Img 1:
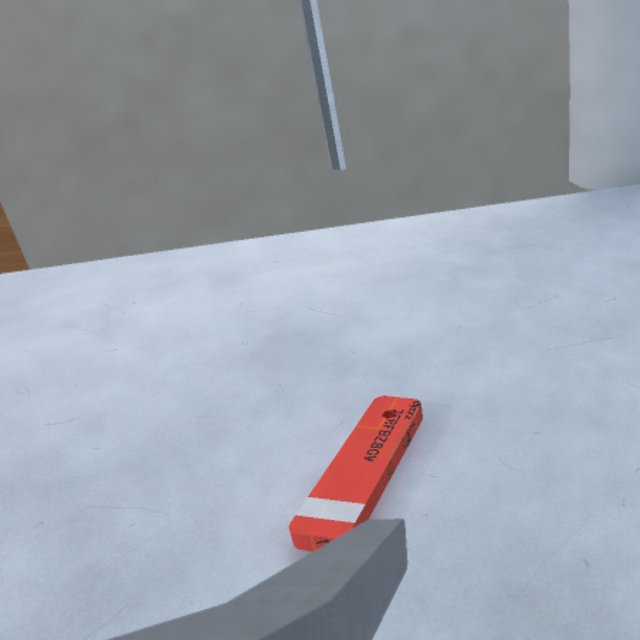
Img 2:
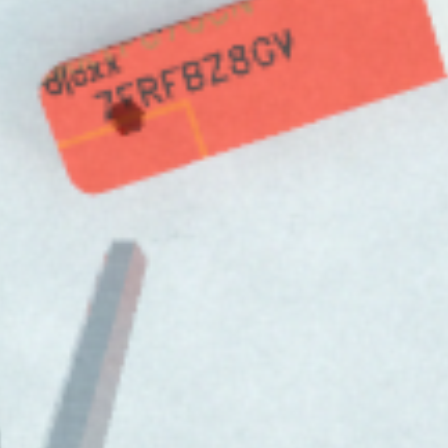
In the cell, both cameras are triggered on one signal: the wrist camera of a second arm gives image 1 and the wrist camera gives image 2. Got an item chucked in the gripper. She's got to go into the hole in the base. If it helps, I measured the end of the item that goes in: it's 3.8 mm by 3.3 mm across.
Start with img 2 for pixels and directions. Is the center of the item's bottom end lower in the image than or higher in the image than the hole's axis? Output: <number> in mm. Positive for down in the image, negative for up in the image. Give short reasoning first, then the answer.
Tip at (125, 259), hole at (126, 117)
Gap along the axis ≈ 79.9 mm
Pushed straight in, it lands at (170, 118)
Its miss has a component of 0.7 px down in the image
Scale that way ≈ 8.2 px/mm
Offset = 0.7 / 8.2 = 0.1 mm
=> 0.1

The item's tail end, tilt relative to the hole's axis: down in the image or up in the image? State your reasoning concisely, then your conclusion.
Tip at (125, 259)
30 mm back along its center line: (92, 374)
If it were straight, that would be at (93, 357)
The difference has a component of 16.8 px down in the image
At about 14.36 px/mm, that's 16.8 / 14.36 = 1.2 mm
Its tail end leans asin(1.2 / 30) = 2° that way, so its tip points up in the image
=> down

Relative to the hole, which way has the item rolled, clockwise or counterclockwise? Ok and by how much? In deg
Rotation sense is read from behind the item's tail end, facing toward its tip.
Hard to tell from this view: somewhere between 35 deg clockwise and 4 deg clockwise. A closer look or another angle would help.

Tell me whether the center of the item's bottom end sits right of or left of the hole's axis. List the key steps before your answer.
Tip at (125, 259), hole at (126, 117)
Gap along the axis ≈ 79.9 mm
Pushed straight in, it lands at (170, 118)
Its miss has a component of 43.9 px right
Scale that way ≈ 8.13 px/mm
Offset = 43.9 / 8.13 = 5.4 mm
=> right

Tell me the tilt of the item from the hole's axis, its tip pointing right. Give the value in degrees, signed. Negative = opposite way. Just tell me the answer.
0
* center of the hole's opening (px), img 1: (389, 414)
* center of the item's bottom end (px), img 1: (338, 169)
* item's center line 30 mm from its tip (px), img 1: (314, 36)
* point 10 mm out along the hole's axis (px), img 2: (120, 129)
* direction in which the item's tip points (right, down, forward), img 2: [0.02, -0.40, 0.92]
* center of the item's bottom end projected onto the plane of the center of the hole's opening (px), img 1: (377, 423)

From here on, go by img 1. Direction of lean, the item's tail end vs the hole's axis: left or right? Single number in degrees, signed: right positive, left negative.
-1

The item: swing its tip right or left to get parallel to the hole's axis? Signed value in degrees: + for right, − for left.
-1
